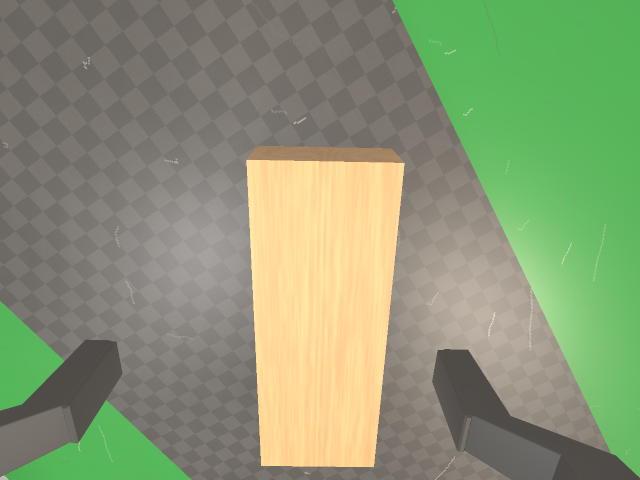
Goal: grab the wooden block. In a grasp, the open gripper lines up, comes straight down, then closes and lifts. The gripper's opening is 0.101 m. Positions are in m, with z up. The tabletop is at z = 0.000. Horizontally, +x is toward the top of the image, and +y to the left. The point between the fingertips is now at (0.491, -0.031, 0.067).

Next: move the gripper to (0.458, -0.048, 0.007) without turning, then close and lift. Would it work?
Yes.
